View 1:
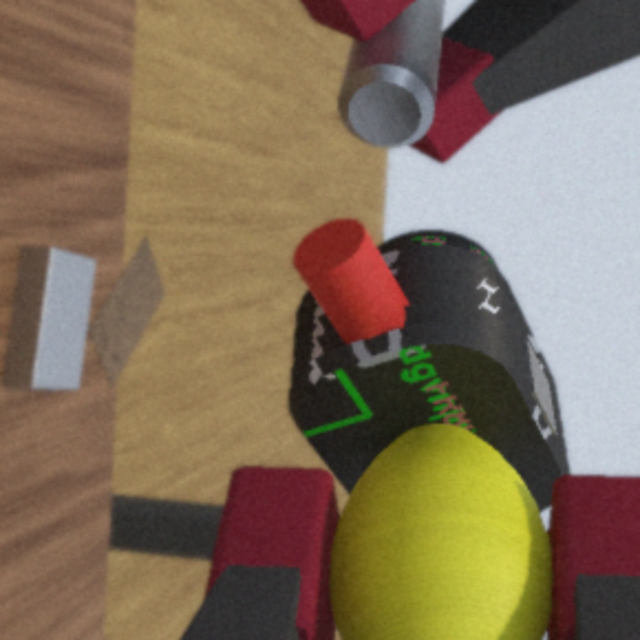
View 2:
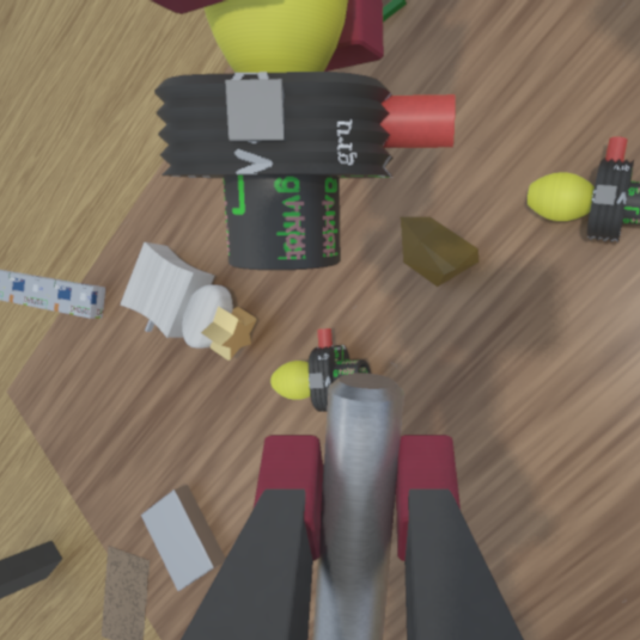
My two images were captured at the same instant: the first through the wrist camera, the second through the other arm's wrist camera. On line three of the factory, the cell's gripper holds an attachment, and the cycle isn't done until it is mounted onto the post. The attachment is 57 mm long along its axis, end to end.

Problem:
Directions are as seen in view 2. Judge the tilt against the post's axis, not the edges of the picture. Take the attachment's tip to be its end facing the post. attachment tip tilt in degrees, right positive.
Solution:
4
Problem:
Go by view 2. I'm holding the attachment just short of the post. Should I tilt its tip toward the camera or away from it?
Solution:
Toward the camera.
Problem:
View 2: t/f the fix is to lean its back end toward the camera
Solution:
false
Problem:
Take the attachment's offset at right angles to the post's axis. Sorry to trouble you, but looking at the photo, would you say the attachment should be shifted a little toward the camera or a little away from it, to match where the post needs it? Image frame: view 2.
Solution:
toward
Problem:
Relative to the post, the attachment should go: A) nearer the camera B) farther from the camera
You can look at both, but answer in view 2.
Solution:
A
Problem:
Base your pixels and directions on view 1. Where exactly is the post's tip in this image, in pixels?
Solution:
[384, 114]
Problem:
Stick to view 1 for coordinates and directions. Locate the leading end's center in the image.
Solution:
[428, 283]
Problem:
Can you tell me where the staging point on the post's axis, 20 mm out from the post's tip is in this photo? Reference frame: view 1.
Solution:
[369, 198]
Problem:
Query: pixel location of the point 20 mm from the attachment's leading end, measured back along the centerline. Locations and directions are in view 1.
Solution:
[434, 399]
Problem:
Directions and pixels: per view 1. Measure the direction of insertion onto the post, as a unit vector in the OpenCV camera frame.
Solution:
[0.02, -0.62, 0.78]
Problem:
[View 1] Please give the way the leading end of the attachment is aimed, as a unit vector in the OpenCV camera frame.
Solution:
[-0.07, -0.65, 0.75]
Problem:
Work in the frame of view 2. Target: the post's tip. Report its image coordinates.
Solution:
[367, 380]
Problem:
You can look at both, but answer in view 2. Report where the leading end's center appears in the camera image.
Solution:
[285, 263]
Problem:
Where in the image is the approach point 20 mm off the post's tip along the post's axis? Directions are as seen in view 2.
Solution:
[375, 267]
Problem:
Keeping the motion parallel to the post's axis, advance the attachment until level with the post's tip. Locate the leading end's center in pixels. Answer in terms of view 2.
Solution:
[280, 374]
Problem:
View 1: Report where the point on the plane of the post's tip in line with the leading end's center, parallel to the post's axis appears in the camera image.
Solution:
[436, 197]
